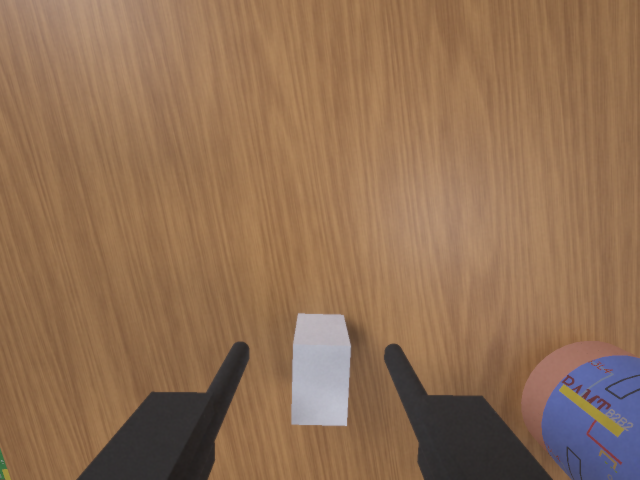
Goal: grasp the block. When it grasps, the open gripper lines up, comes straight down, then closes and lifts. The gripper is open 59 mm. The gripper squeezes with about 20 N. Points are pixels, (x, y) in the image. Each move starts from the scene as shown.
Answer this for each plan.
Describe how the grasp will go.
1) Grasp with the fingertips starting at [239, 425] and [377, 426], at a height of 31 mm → It slips out as the fingers close.
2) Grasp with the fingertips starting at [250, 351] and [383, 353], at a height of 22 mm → It's held firmly, and lifts cleanly.
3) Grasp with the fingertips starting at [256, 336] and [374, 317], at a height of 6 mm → It's held firmly, and lifts cleanly.
